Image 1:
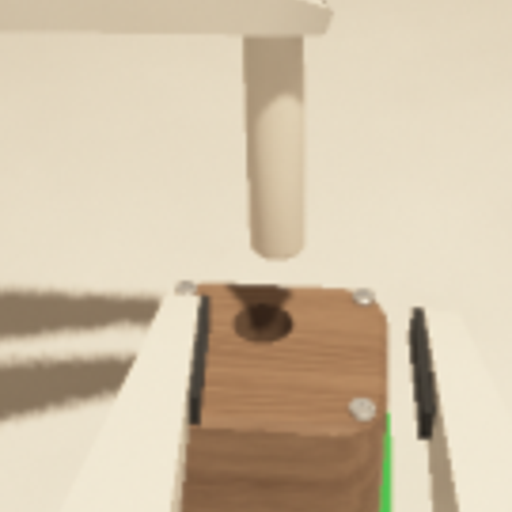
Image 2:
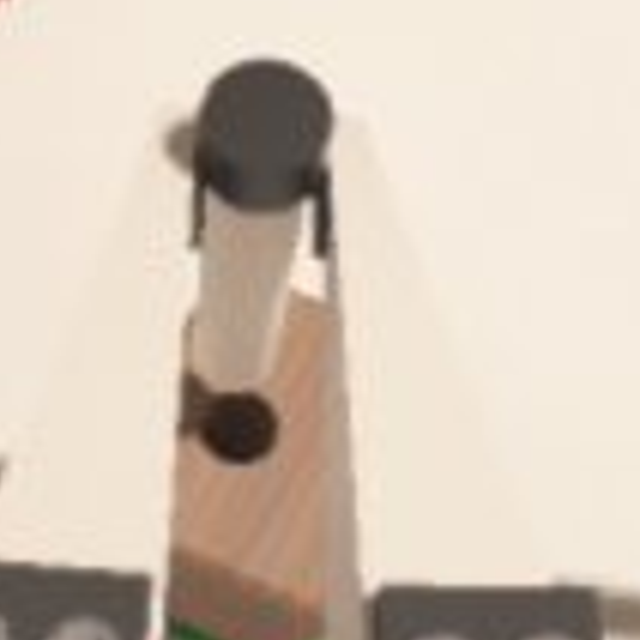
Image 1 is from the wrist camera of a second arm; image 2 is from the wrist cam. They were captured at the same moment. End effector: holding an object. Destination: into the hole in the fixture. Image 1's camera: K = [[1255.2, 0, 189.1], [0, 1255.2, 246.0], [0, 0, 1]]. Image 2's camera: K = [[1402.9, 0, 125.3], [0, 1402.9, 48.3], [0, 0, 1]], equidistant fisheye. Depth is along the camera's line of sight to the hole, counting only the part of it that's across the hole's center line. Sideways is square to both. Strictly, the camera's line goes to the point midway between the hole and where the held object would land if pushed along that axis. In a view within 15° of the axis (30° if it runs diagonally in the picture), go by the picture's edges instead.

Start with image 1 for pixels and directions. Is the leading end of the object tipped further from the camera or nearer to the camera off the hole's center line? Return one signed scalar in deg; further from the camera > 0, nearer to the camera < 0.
-4
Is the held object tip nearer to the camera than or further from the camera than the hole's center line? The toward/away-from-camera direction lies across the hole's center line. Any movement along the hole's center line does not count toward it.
further
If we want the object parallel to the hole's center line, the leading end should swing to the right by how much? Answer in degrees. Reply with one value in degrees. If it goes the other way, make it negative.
-1
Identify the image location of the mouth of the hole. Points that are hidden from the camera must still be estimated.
(262, 323)
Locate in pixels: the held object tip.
(278, 246)
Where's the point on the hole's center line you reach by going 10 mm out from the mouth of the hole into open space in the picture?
(262, 288)
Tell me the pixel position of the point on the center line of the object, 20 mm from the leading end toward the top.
(276, 165)
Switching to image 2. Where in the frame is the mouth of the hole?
(238, 426)
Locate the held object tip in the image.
(232, 358)
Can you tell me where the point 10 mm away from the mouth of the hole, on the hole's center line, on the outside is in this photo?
(247, 405)
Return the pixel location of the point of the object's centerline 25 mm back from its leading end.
(242, 289)
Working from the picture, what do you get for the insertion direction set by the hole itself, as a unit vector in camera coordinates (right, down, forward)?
[-0.07, 0.56, 0.83]
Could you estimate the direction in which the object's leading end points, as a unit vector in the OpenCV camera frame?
[0.01, 0.57, 0.82]
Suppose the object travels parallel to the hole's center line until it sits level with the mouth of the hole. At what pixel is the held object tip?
(217, 398)
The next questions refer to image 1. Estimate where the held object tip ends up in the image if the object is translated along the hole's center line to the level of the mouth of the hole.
(277, 309)
